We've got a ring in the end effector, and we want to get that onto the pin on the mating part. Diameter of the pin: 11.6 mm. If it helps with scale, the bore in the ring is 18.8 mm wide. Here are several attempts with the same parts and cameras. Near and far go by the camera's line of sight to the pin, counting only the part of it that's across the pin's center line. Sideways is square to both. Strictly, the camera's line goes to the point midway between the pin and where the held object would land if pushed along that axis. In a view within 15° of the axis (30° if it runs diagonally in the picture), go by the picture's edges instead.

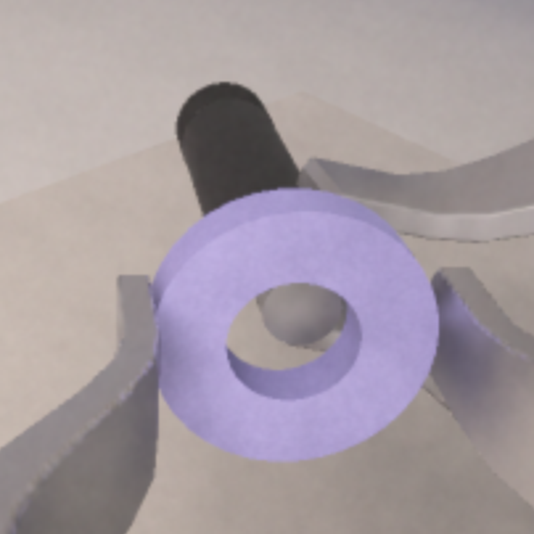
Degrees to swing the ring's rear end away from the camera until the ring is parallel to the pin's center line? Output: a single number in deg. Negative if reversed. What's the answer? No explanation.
0
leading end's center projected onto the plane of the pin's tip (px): (281, 311)

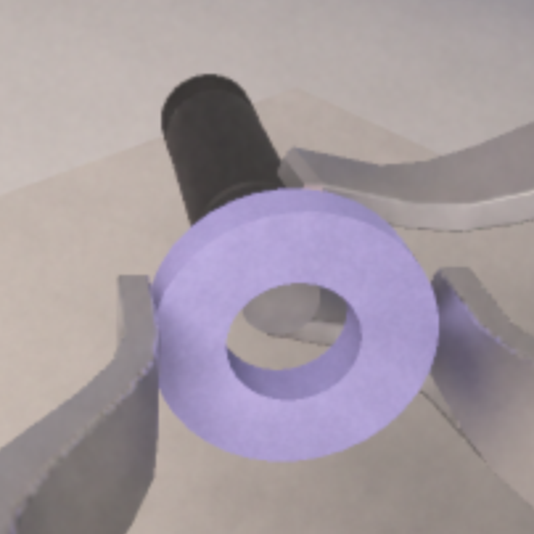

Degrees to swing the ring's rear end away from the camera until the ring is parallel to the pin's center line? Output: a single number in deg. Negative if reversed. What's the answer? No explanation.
0
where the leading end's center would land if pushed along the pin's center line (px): (280, 310)
